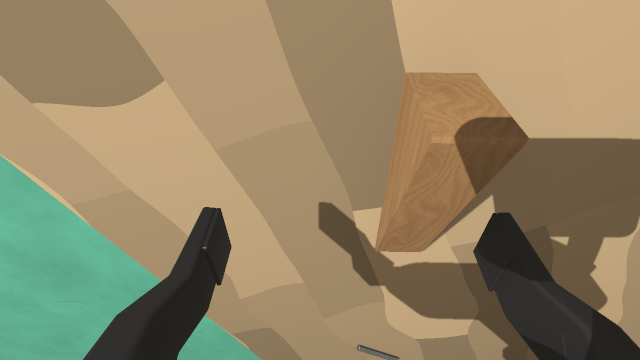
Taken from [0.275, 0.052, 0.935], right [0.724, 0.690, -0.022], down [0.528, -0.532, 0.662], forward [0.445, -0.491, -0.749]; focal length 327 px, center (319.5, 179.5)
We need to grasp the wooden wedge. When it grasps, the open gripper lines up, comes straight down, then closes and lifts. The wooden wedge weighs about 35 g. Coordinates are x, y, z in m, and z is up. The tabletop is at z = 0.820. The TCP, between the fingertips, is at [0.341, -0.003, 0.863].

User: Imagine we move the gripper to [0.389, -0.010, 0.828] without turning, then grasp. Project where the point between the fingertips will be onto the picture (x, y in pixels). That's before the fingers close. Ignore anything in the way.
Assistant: [405, 225]

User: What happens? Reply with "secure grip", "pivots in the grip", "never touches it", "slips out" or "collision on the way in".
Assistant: secure grip

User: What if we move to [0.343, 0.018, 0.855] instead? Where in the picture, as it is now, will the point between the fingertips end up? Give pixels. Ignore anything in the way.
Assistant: [404, 184]

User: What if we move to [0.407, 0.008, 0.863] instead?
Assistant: [482, 291]

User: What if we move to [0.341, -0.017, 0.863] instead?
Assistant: [324, 248]
